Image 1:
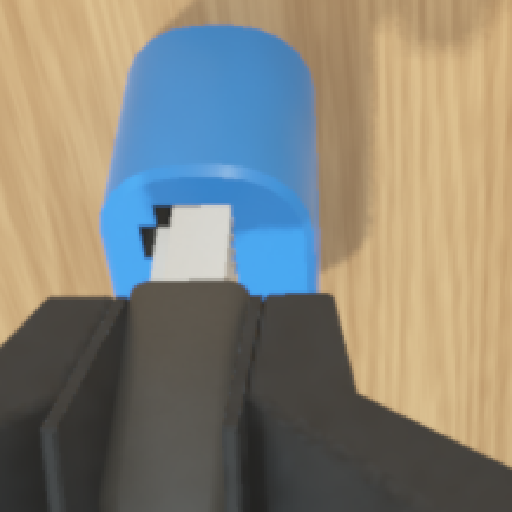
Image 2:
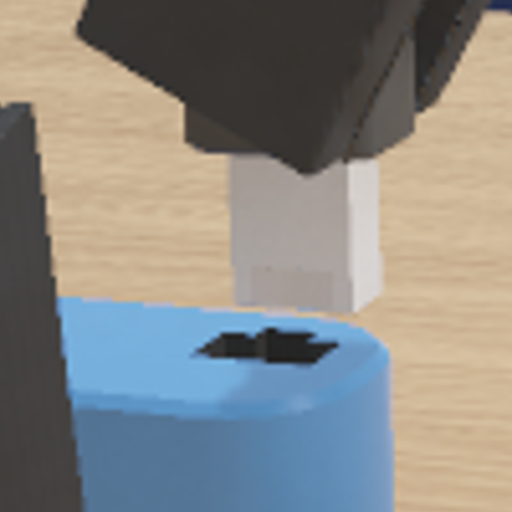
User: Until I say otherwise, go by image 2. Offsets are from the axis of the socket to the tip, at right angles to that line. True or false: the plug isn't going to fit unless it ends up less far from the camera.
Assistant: False

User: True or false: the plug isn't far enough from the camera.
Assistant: True

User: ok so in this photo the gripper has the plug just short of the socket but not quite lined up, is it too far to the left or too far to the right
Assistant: too far to the right
